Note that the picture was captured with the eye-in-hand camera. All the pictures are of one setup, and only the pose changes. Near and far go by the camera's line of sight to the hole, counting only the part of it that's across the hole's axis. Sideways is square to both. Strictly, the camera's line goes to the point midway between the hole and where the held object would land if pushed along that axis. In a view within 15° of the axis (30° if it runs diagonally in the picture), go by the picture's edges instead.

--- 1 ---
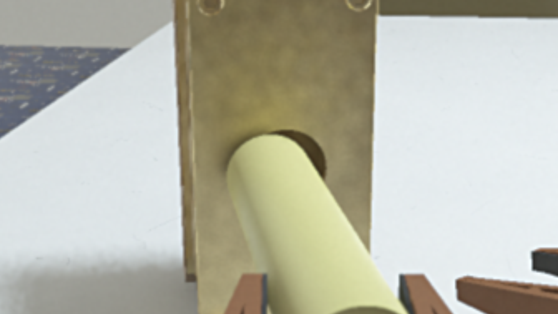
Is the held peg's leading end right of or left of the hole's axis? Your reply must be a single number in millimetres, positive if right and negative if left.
-4.4

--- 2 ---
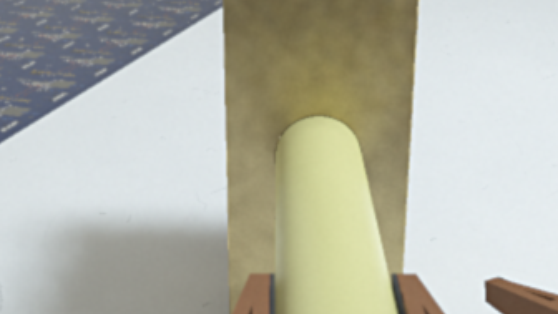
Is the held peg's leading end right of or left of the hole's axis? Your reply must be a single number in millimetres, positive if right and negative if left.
0.0
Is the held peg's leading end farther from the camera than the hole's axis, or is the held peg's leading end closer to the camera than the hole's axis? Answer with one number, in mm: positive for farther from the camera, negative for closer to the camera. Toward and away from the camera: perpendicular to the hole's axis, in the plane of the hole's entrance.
0.0

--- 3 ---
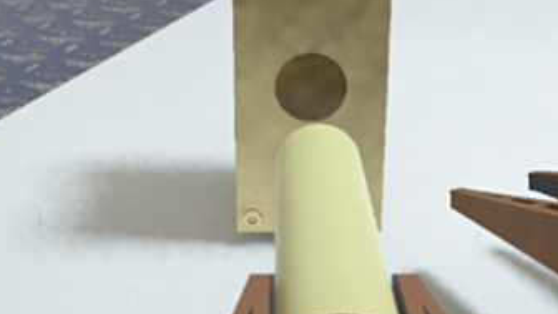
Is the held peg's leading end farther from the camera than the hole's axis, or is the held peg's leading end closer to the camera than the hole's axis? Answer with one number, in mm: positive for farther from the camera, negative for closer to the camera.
4.7

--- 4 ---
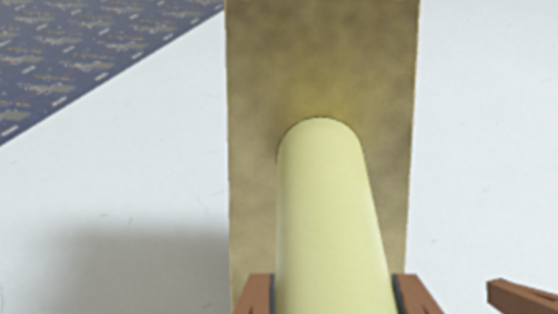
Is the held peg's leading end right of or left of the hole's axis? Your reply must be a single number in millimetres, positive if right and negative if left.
0.1
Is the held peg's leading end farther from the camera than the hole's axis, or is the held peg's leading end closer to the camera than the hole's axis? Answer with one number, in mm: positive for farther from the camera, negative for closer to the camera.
0.0

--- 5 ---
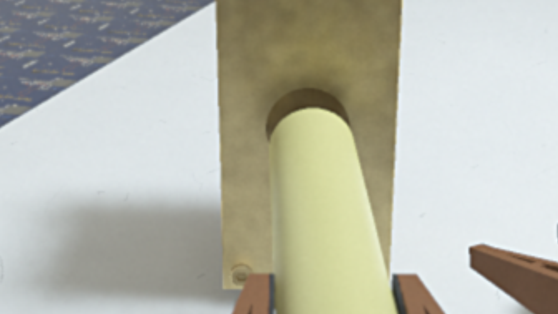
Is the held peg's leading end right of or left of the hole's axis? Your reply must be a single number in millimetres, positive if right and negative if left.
0.5
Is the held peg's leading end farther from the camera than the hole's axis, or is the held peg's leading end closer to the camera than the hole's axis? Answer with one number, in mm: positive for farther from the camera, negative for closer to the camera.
1.7

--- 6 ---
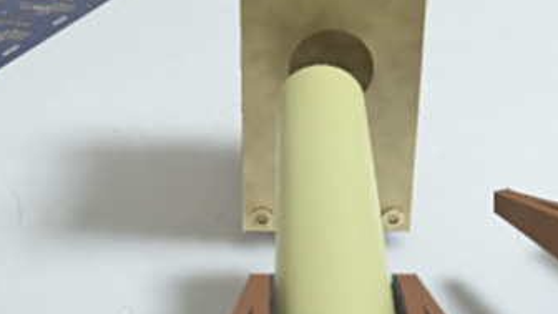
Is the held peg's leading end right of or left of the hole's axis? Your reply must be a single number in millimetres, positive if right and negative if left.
-3.9
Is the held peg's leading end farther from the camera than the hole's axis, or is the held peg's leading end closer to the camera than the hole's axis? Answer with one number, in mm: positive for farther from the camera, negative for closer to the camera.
3.1

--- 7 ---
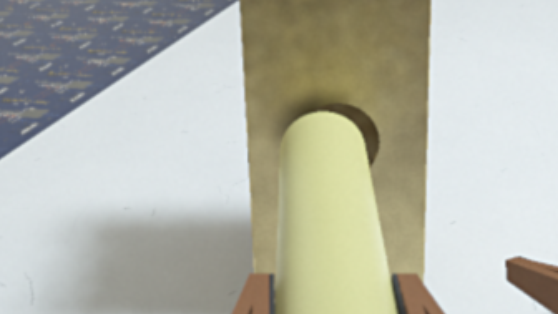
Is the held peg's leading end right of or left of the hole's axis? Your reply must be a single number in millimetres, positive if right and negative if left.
-4.1

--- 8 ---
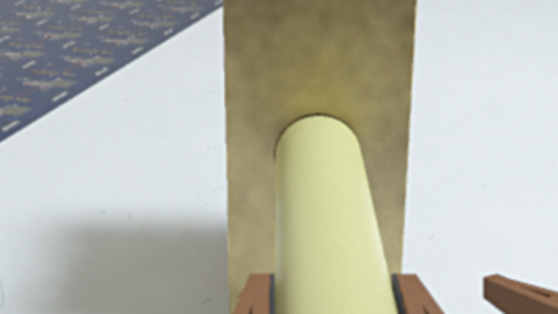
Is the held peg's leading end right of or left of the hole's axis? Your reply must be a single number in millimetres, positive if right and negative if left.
0.1
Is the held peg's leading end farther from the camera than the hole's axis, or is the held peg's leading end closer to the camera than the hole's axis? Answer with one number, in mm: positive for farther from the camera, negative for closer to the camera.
-0.1
